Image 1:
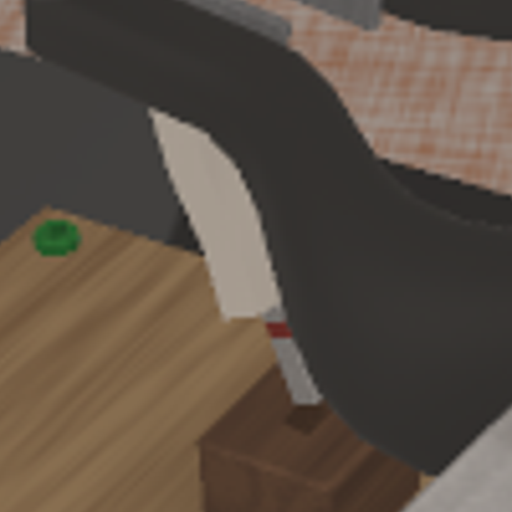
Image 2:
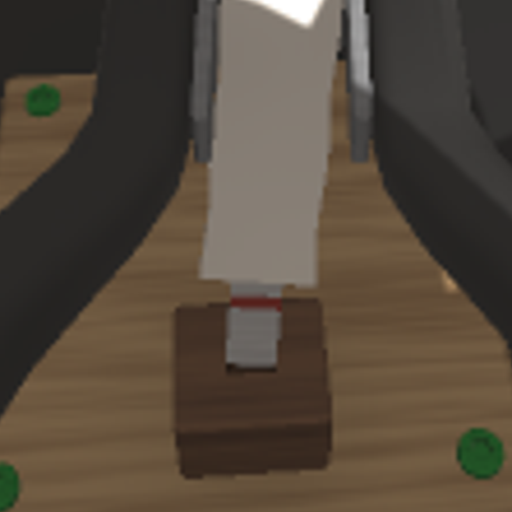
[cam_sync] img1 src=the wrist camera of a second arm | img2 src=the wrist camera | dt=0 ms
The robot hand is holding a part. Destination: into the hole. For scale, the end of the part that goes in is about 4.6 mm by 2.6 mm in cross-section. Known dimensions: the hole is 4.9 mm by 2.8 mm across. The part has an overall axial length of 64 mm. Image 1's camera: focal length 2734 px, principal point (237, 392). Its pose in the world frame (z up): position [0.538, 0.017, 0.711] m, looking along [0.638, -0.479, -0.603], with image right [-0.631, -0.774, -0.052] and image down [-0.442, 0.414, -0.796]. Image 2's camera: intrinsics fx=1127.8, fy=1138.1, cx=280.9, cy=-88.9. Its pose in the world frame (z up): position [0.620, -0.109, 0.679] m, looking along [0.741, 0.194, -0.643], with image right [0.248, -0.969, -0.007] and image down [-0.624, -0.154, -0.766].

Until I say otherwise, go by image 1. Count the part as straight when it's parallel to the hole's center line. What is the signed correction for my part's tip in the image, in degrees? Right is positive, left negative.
-17°

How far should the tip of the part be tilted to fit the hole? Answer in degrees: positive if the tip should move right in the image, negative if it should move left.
-17°

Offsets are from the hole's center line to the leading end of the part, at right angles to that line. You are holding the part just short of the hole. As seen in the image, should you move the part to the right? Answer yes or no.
No

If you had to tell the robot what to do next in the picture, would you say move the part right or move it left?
I'd say move it left.

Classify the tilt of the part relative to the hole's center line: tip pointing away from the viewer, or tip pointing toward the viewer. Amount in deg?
toward, 20 degrees

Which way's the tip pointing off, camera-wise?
Toward the camera.
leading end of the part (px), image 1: (320, 393)
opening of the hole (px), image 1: (309, 413)
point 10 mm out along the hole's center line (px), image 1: (304, 312)
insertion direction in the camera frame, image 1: [0.05, 0.80, 0.60]
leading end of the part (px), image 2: (250, 356)
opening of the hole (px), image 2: (250, 359)
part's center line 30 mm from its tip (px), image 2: (276, 54)
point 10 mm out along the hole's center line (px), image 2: (247, 301)
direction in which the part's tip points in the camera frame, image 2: [-0.08, 0.96, 0.25]
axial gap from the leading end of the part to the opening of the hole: 2 mm
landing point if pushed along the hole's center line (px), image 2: (251, 370)
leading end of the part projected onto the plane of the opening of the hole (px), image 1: (321, 417)

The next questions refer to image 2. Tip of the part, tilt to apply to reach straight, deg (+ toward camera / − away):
-25°

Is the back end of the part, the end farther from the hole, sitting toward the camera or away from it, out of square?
Away from it

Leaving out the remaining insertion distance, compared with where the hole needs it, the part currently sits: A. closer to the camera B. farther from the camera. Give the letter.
A
